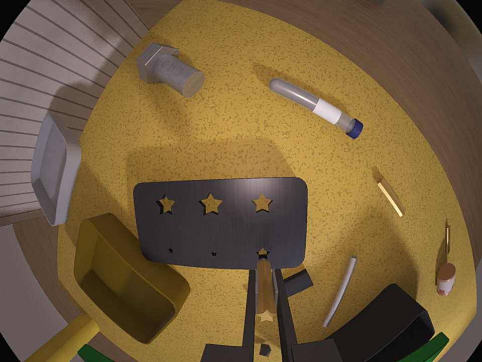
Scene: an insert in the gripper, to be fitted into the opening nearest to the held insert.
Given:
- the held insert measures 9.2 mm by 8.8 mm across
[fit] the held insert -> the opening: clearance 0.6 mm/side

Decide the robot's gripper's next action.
It's lined up and straight, so slide it straight in.
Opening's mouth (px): (262, 254)
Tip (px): (263, 263)
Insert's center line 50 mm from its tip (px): (266, 311)
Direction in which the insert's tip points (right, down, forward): [0.07, -0.07, 1.00]
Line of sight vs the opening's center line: 25.8°
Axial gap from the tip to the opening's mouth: 16.1 mm
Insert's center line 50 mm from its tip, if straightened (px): (266, 311)
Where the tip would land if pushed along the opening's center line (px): (262, 254)
